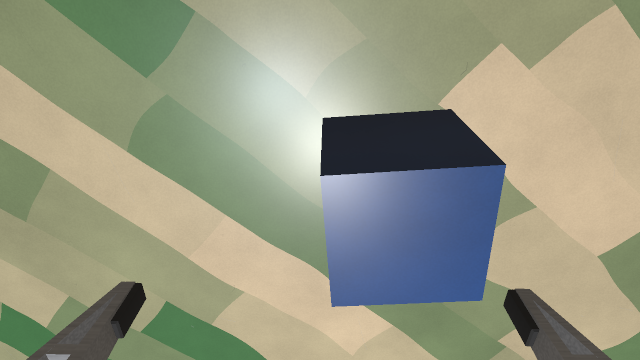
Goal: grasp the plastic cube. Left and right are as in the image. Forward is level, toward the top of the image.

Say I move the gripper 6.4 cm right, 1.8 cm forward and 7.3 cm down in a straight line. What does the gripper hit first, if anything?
The plastic cube
